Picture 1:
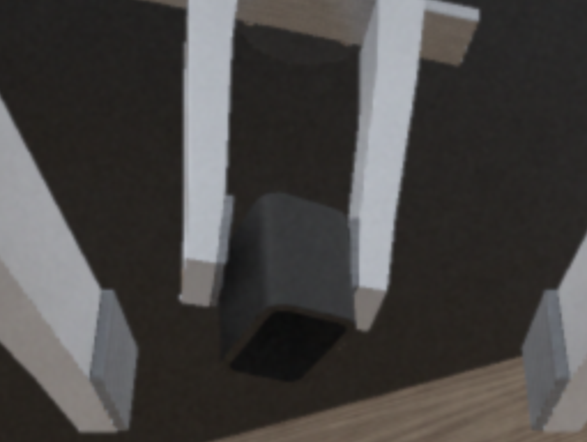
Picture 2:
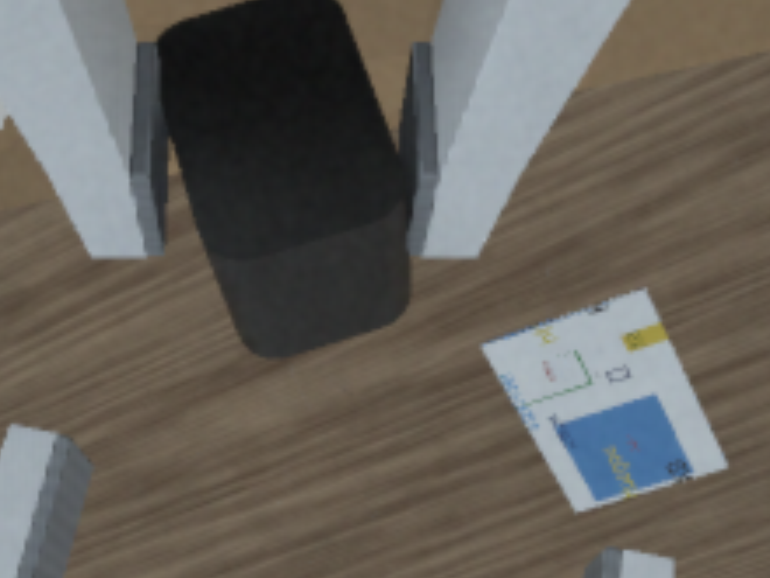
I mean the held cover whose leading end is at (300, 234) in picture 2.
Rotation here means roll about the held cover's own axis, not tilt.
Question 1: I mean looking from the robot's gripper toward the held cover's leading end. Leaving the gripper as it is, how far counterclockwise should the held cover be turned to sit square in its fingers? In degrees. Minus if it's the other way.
-16
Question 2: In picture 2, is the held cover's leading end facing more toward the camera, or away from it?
Away
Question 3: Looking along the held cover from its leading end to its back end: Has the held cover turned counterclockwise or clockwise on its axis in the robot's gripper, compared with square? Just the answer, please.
Clockwise
